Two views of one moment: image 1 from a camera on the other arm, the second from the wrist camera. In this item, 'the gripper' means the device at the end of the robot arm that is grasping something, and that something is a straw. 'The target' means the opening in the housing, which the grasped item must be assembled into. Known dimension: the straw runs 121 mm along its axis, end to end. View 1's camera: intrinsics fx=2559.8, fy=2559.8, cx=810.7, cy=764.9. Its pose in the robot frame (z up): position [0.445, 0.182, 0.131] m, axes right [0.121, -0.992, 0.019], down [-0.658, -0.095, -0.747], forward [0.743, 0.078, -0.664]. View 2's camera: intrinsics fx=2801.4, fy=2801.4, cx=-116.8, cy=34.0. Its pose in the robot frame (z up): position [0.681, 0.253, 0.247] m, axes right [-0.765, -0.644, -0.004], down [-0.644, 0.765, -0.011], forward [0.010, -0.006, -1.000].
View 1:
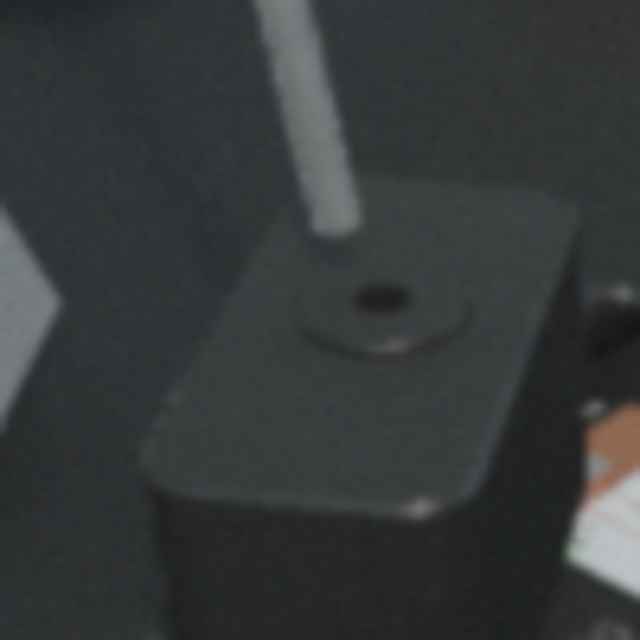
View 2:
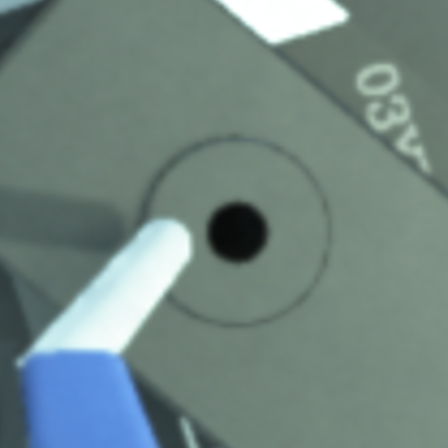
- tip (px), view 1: (338, 225)
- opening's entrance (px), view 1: (382, 299)
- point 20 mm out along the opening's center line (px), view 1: (361, 104)
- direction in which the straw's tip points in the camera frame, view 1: [0.13, 0.82, 0.56]
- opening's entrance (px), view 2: (237, 232)
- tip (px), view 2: (164, 245)
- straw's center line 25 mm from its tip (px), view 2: (132, 284)
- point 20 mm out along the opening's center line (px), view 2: (267, 247)
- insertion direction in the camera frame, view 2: [0.00, 0.01, 1.00]
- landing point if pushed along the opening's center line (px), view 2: (158, 241)
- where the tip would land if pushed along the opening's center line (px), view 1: (343, 269)
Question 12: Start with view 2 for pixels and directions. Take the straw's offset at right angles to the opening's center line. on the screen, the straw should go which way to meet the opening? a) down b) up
b
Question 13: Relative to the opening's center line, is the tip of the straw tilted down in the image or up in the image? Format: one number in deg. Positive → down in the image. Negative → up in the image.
-3
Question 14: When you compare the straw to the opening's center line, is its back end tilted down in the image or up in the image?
down
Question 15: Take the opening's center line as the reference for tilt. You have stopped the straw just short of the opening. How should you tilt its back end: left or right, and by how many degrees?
Right, 11°
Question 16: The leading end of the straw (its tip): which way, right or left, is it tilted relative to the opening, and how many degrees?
Right, 11°
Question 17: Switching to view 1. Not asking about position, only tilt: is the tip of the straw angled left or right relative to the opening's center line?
right
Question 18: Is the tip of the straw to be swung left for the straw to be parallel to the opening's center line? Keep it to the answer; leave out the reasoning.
yes
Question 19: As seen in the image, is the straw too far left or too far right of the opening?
Too far left
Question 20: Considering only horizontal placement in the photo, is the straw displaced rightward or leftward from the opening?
It's displaced leftward.
